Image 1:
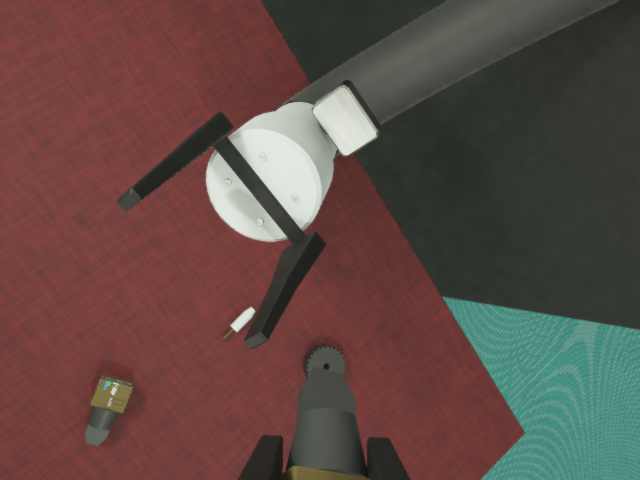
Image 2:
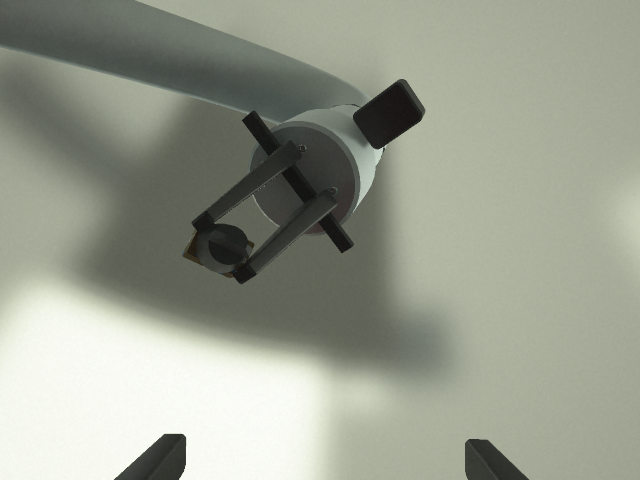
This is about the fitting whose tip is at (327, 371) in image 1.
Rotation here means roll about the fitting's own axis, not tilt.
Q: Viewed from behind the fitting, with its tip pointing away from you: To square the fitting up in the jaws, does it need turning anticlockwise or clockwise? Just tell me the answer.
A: anticlockwise
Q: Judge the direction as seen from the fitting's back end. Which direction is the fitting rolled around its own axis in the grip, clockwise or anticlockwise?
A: clockwise
